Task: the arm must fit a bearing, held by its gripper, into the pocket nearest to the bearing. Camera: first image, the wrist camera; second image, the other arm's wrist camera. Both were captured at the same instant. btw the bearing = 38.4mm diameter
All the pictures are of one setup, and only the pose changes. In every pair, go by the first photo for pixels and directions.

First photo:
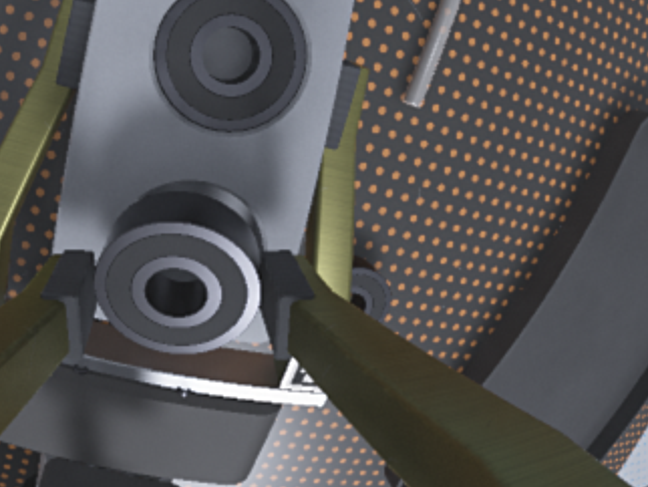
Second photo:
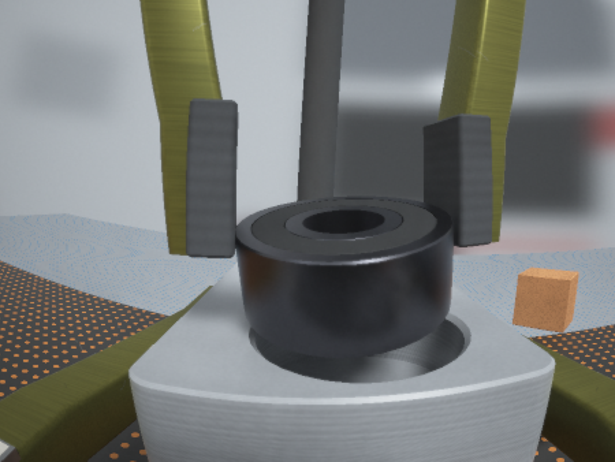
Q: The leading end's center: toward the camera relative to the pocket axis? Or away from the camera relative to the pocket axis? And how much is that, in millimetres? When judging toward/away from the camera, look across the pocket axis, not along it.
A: 1.6 mm toward
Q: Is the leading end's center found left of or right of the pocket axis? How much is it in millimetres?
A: 2.0 mm left
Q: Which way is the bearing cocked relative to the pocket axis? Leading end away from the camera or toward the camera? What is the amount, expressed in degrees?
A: 10° toward
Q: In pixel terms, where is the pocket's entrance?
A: (189, 254)

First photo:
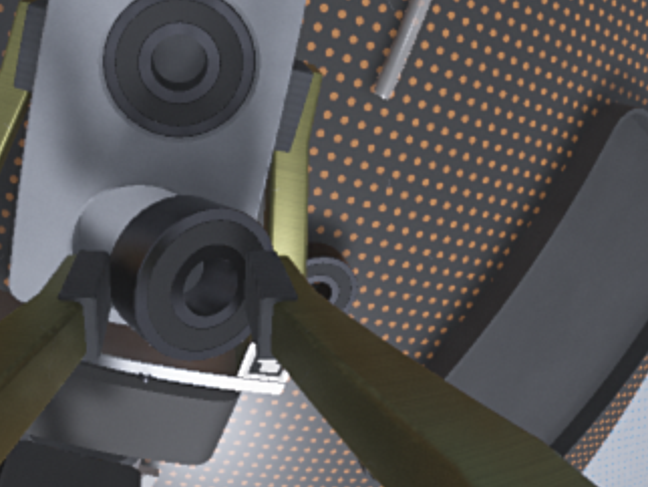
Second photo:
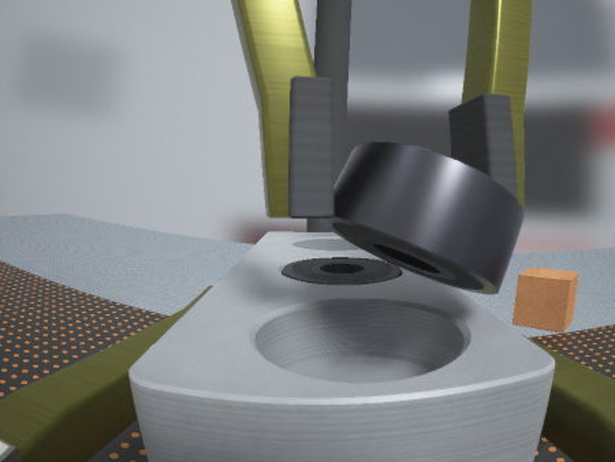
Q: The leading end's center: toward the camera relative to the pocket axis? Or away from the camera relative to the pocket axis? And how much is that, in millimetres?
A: 2.8 mm toward
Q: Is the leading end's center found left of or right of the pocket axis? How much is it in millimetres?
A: 9.8 mm right
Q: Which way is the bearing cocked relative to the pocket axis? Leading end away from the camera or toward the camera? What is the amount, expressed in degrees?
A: 10° away
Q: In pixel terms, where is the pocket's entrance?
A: (141, 252)

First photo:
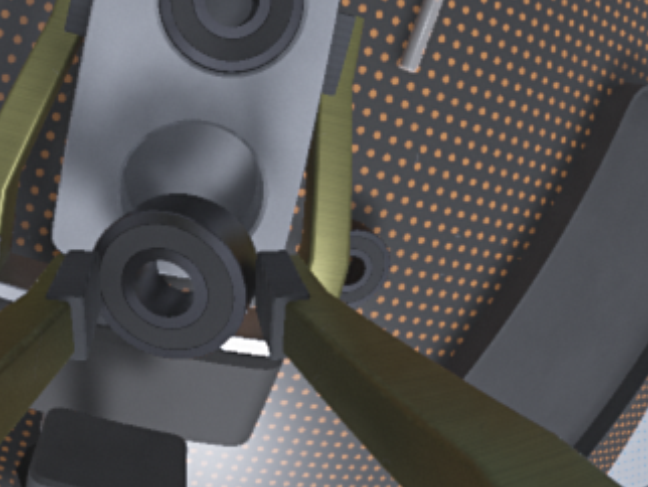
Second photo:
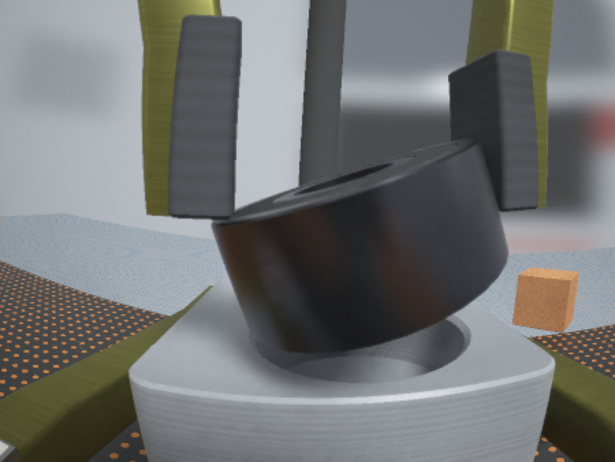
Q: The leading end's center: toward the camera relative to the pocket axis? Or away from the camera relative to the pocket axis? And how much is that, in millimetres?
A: 14.5 mm away
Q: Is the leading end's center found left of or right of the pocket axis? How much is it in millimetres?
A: 3.2 mm left
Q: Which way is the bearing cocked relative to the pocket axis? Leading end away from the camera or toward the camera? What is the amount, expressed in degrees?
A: 1° away
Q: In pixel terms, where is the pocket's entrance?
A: (192, 194)

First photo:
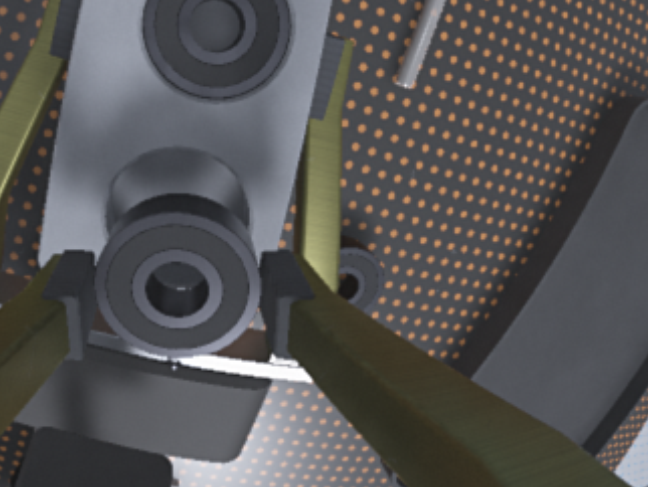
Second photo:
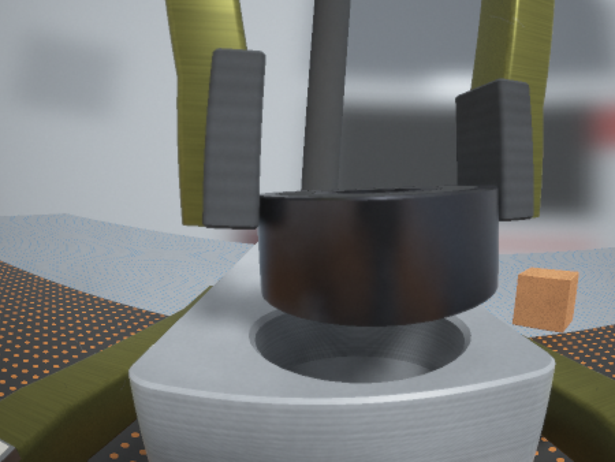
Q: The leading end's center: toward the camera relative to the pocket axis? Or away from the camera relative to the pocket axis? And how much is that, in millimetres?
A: 7.9 mm away
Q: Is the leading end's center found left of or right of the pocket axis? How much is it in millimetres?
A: 0.9 mm right
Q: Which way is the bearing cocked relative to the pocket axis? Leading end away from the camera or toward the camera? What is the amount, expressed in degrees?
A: 0°
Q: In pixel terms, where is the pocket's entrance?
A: (177, 220)

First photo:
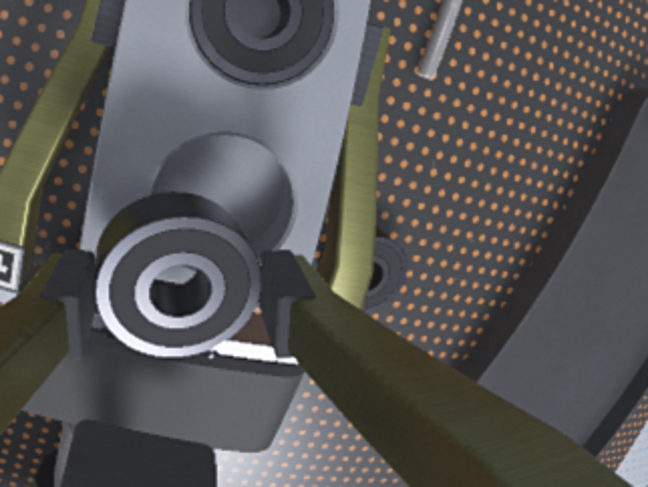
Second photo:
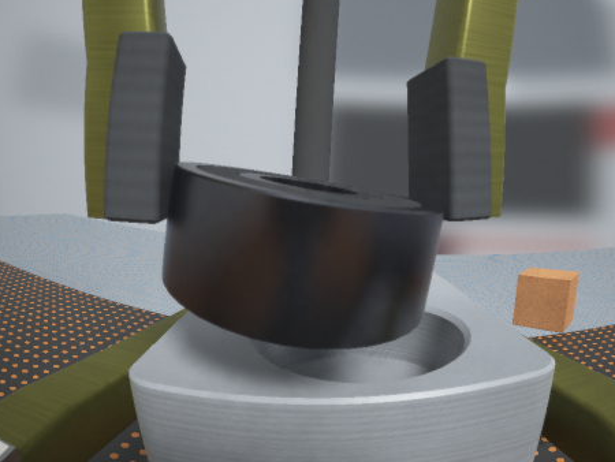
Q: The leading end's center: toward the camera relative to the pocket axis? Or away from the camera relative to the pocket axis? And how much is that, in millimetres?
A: 9.3 mm away
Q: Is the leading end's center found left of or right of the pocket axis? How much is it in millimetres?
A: 14.7 mm left
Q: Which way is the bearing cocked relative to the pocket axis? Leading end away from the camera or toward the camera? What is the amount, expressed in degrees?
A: 6° toward
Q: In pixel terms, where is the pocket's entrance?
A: (222, 206)
